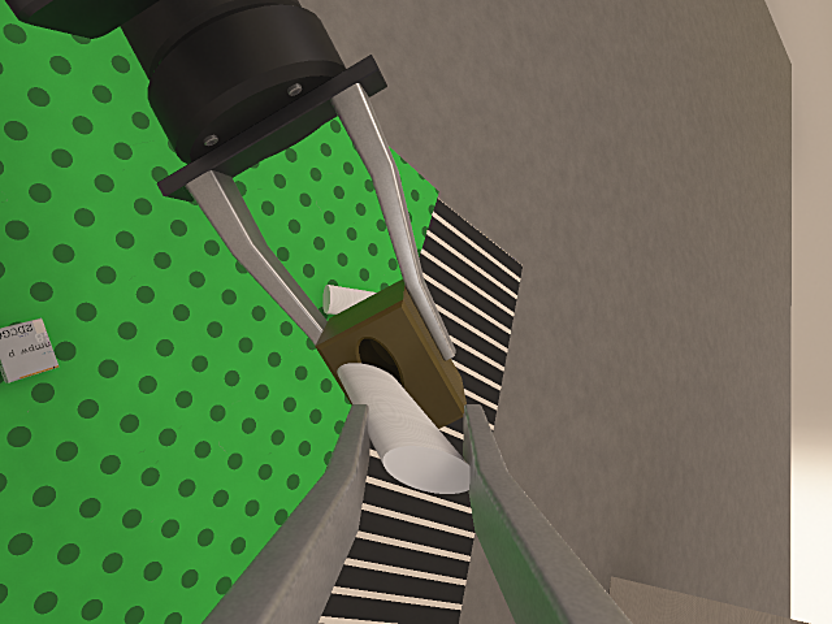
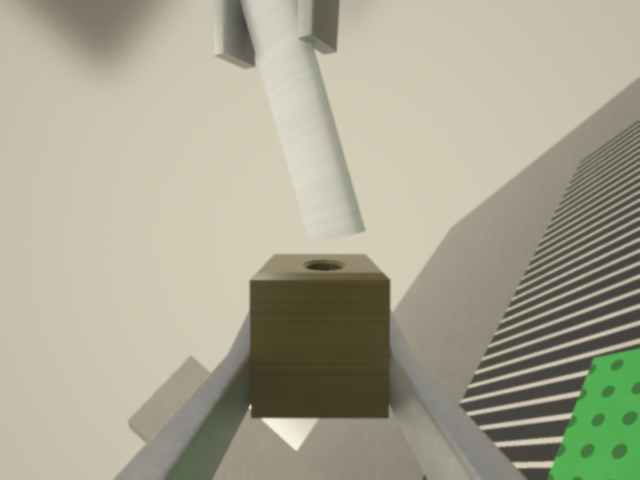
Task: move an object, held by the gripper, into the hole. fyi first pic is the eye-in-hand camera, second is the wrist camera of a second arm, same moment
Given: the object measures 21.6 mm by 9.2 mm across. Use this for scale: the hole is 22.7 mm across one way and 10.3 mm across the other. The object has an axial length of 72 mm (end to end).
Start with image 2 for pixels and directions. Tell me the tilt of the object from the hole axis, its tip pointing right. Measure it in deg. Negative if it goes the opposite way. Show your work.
Tip at [336, 237]
50 mm back along its center line: [285, 60]
If it were straight, that would be at [337, 51]
The difference has a component of 51.3 px left
At about 3.71 px/mm, that's 51.3 / 3.71 = 13.8 mm
Its rear end leans asin(13.8 / 50) = 16° that way, so its tip points right
Answer: 16
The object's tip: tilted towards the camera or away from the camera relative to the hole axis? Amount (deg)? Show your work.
If it were straight, the object would be seen about 86° from end-on
It's seen about 87° from end-on
Its rear end leans 87 - 86 = 1° away from the camera, so its tip points towards the camera
Answer: Towards, 1°
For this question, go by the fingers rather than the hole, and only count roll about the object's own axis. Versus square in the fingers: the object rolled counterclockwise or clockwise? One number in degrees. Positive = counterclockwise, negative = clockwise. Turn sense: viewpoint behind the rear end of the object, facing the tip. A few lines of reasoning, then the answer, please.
Across its tip, its midline runs from [324, 242] to [348, 234]
Square in the fingers, that would run from [329, 240] to [343, 235]
So it's rolled about 21° clockwise
Answer: -21
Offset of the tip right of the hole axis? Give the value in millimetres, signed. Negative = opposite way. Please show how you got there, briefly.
Tip at [336, 237], hole at [324, 264]
Gap along the axis ≈ 7.5 mm
Pushed straight in, it lands at [336, 264]
Its miss has a component of 12.1 px right
Scale that way ≈ 3.6 px/mm
Offset = 12.1 / 3.6 = 3.4 mm
Answer: 3.4
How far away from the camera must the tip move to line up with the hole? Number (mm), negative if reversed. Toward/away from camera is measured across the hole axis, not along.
0.6
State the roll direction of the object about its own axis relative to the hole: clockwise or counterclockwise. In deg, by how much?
Counterclockwise, 39°
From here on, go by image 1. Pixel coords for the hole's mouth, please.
[380, 368]
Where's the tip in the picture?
[368, 379]
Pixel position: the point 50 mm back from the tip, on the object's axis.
[405, 432]
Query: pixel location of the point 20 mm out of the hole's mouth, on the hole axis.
[376, 391]
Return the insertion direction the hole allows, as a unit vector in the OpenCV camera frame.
[0.00, -0.27, 0.96]
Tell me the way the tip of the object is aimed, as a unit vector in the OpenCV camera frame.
[-0.26, -0.15, 0.96]
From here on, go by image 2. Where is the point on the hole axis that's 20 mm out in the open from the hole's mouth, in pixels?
[324, 192]
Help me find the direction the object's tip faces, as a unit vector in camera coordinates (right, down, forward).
[0.28, 0.96, 0.04]
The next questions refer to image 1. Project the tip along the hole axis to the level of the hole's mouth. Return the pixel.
[370, 371]
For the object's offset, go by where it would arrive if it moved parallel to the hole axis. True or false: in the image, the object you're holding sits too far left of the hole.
True
